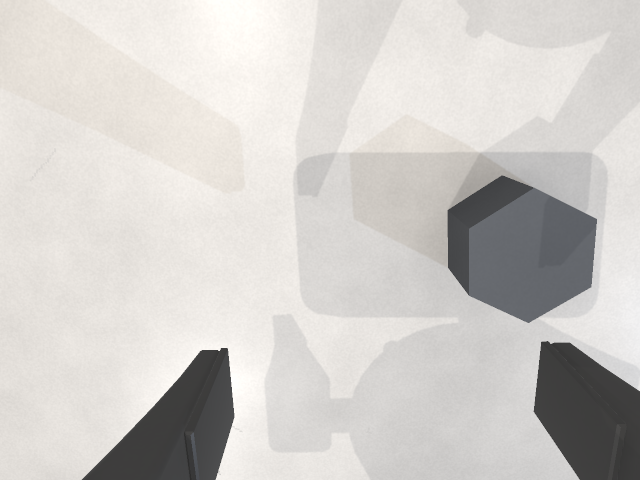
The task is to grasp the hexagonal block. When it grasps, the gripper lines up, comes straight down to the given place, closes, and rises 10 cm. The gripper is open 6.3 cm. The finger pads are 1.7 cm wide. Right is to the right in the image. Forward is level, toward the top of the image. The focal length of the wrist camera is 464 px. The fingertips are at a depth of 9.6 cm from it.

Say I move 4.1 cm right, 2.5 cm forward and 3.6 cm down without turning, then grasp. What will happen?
It's held firmly, and lifts cleanly.

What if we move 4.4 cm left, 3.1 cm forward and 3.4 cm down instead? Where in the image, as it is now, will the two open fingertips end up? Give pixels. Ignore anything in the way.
(84, 204) and (324, 197)

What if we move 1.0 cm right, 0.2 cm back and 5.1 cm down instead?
(295, 295) and (497, 290)
